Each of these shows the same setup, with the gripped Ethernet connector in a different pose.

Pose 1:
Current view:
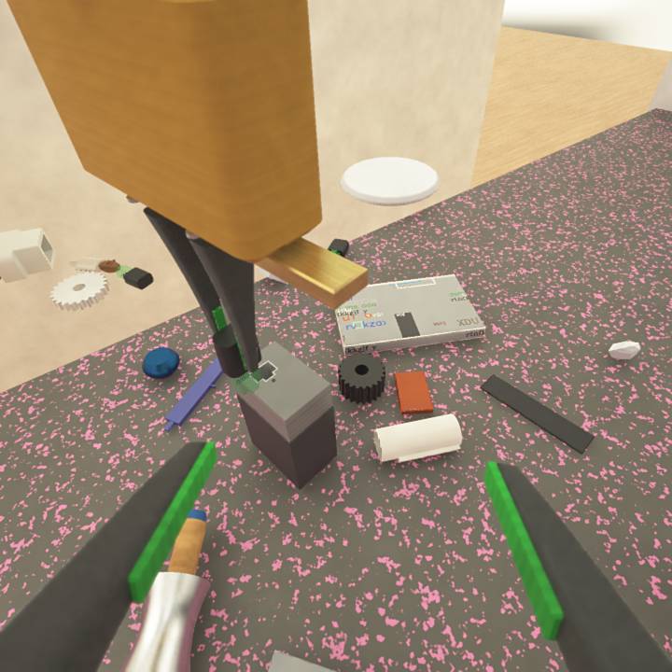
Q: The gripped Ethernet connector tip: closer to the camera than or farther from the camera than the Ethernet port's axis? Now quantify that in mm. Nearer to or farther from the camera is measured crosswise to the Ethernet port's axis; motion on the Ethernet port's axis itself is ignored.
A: Closer, 16.4 mm
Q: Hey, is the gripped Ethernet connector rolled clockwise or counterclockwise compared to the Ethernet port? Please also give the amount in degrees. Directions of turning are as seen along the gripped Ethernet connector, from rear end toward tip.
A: Counterclockwise, 2.8°
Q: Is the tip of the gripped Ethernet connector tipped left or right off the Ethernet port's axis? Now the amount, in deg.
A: 0.0°
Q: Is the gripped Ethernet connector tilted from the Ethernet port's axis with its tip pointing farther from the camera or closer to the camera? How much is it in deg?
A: 0.0°
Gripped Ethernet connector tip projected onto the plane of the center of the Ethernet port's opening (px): (252, 400)
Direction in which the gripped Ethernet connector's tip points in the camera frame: [0.04, 0.72, 0.70]
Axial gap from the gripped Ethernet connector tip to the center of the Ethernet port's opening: 12.1 mm

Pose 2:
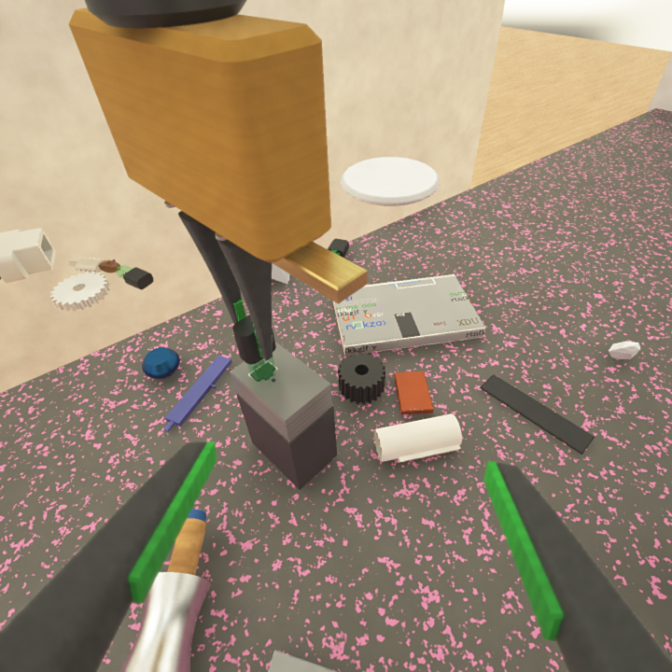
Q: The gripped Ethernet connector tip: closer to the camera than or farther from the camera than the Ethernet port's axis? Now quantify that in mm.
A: 0.0 mm
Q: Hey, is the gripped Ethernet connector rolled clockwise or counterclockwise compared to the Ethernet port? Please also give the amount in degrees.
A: 0.0°
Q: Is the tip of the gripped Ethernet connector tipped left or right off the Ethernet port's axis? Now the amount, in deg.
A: 0.0°
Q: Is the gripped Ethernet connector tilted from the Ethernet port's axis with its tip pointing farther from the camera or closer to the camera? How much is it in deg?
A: 0.0°
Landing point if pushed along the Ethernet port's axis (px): (263, 371)
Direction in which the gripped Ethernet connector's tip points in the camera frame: [0.04, 0.72, 0.70]
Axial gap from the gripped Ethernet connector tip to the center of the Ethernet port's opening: 0.2 mm

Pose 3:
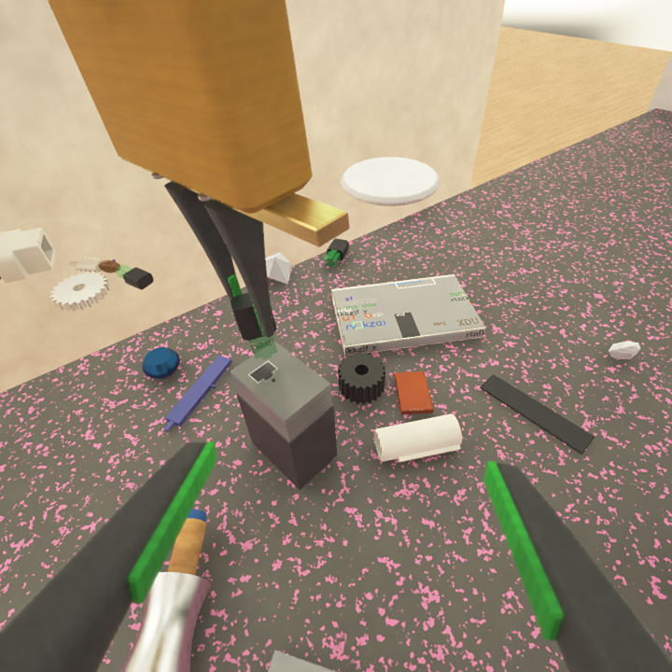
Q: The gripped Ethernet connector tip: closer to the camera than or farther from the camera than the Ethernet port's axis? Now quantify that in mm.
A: Farther, 4.4 mm
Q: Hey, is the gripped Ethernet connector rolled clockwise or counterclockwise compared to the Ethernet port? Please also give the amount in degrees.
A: Clockwise, 27.6°
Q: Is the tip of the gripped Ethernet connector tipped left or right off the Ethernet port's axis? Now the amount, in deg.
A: Right, 3.7°
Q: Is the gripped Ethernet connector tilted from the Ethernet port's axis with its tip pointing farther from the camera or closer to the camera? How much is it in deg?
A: Closer, 3.0°
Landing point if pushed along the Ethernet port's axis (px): (268, 364)
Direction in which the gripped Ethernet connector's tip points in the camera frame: [0.11, 0.74, 0.67]
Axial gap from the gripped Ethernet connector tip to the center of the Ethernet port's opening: 9.5 mm
